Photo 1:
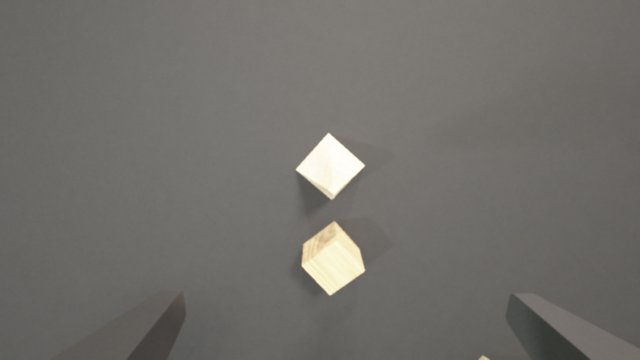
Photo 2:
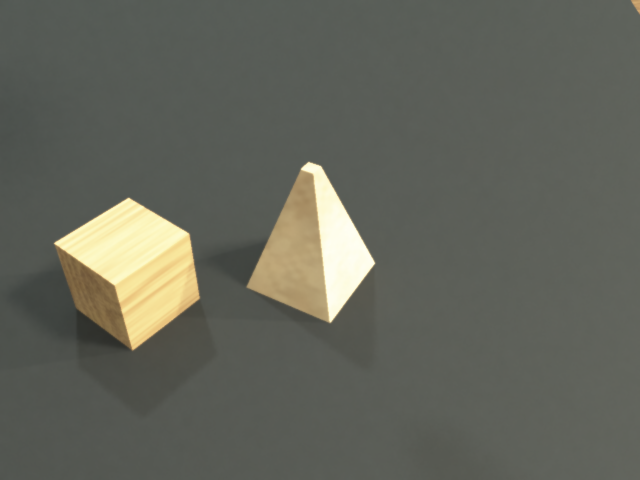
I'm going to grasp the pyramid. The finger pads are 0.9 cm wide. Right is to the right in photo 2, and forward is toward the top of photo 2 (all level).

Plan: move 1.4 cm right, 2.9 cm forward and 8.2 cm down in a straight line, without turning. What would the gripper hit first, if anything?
Nothing
